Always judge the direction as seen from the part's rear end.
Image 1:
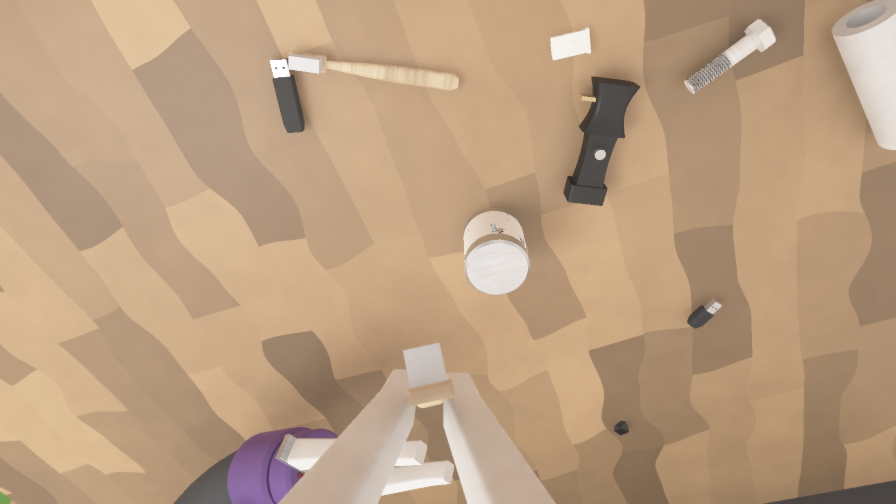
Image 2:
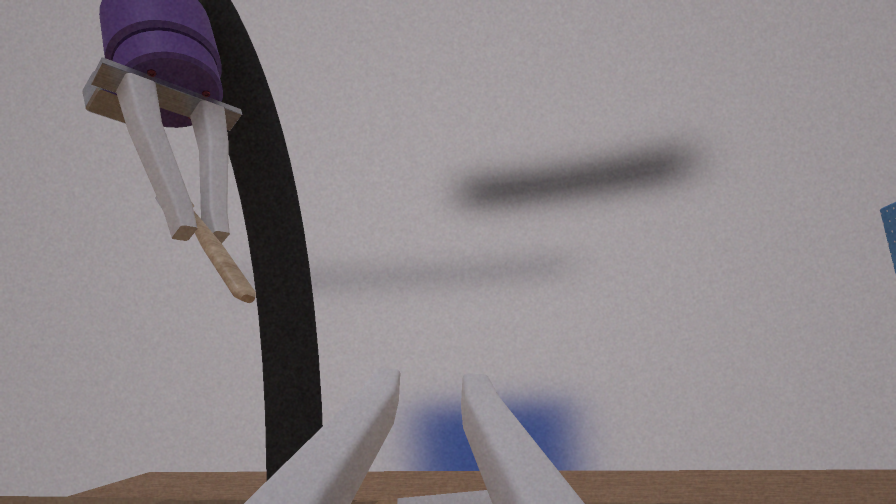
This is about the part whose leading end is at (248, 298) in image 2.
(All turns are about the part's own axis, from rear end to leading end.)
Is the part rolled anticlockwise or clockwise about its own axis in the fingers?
Anticlockwise
